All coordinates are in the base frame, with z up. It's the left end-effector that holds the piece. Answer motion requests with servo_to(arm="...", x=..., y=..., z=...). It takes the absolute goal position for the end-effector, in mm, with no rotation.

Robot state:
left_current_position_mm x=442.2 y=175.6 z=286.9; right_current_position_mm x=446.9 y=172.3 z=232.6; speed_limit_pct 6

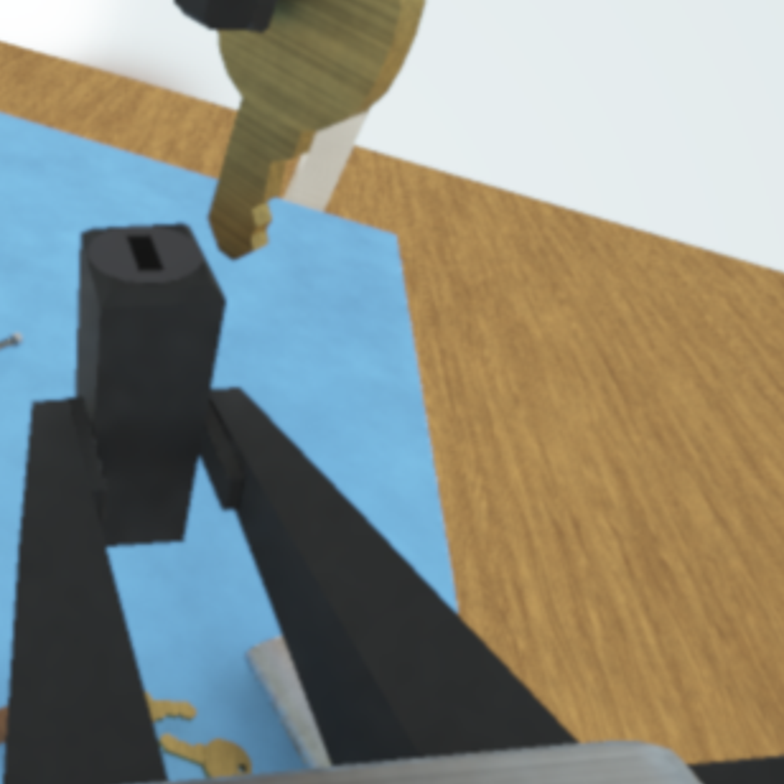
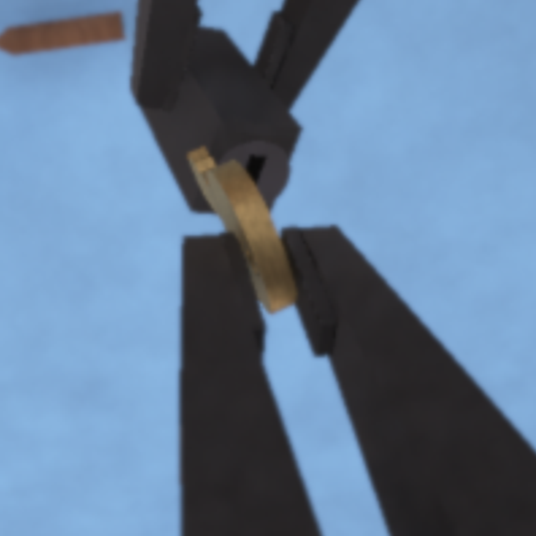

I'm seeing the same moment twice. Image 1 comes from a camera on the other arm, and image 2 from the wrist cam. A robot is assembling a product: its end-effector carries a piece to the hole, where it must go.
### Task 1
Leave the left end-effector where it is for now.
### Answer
servo_to(arm="left", x=442.2, y=175.6, z=286.9)
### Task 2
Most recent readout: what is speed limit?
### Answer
6%
